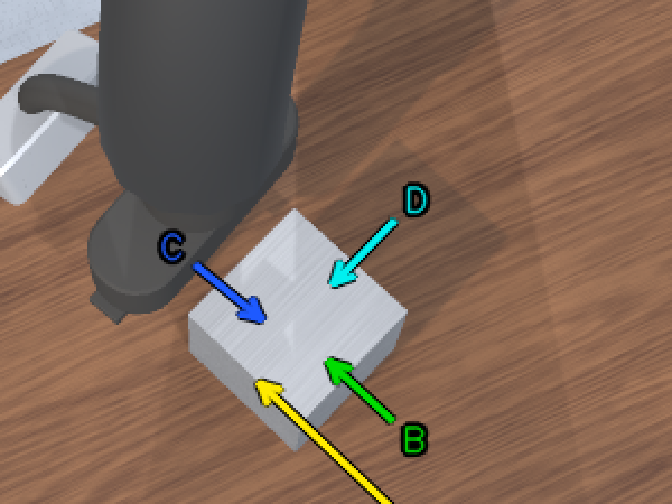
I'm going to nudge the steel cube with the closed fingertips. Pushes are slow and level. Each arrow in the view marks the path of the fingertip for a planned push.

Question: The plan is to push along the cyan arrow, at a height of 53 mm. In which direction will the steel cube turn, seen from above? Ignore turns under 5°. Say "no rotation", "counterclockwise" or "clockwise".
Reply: no rotation
